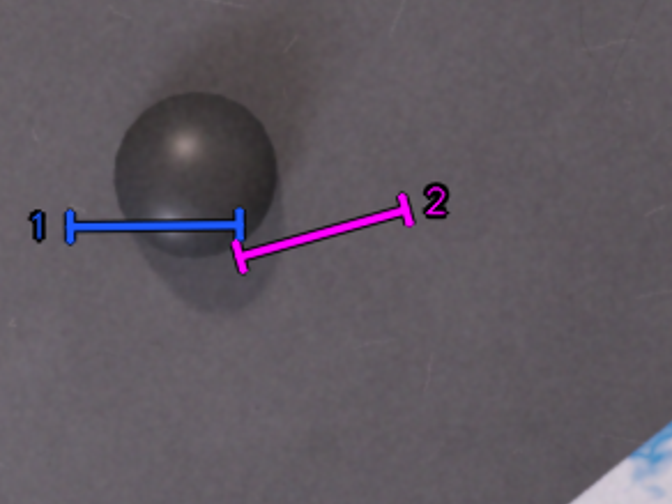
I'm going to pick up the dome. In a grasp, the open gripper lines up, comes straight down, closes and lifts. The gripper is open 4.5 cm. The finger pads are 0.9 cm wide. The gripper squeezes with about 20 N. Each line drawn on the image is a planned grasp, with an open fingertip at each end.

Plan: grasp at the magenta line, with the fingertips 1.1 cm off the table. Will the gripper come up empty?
Yes
